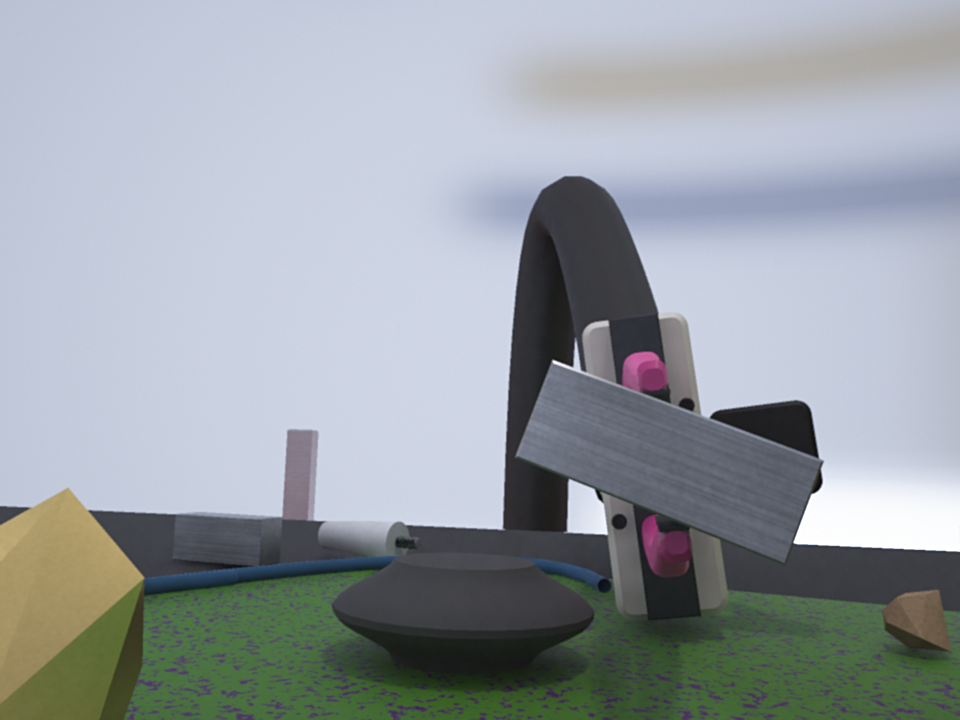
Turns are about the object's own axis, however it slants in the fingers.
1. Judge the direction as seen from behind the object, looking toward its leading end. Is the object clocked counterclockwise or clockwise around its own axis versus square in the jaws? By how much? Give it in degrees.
counterclockwise, 28°
